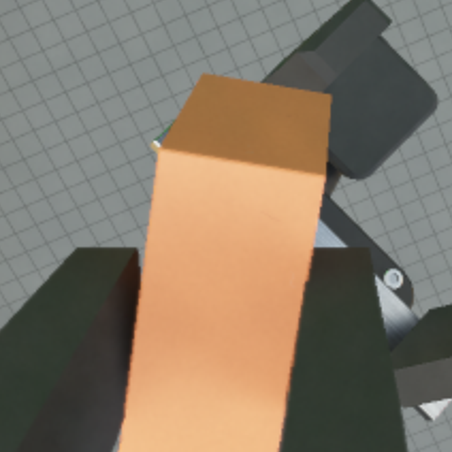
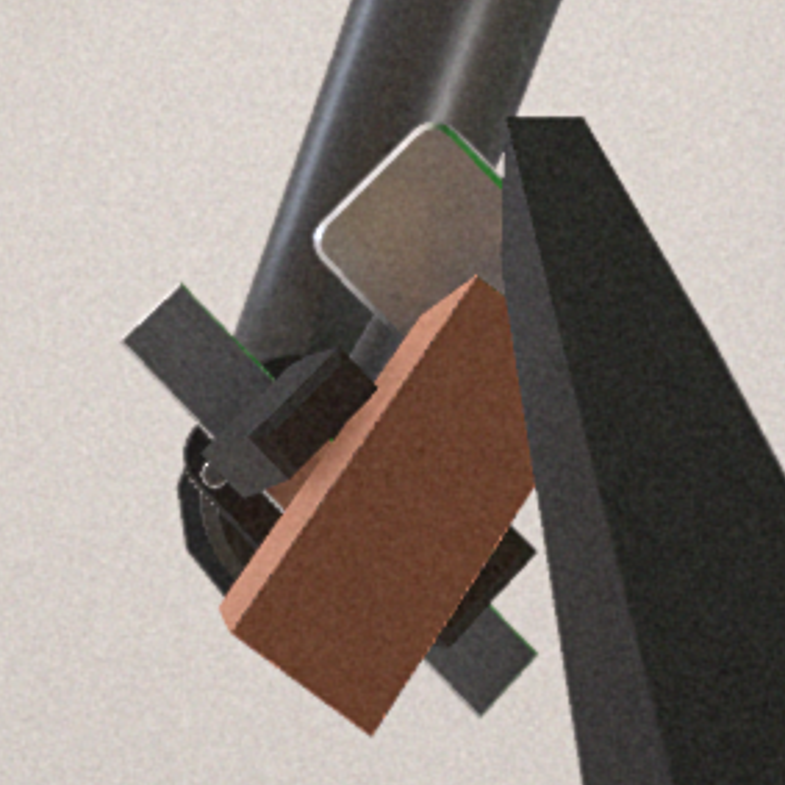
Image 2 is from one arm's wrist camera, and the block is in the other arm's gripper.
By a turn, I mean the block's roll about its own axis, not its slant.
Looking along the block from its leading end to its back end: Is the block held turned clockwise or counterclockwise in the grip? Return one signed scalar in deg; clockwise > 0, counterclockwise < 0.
-10
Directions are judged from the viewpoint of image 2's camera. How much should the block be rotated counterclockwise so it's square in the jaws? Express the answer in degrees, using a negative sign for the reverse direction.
-10
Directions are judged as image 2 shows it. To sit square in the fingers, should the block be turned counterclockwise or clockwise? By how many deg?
10° clockwise
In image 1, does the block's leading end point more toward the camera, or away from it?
away
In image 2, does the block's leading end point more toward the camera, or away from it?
toward
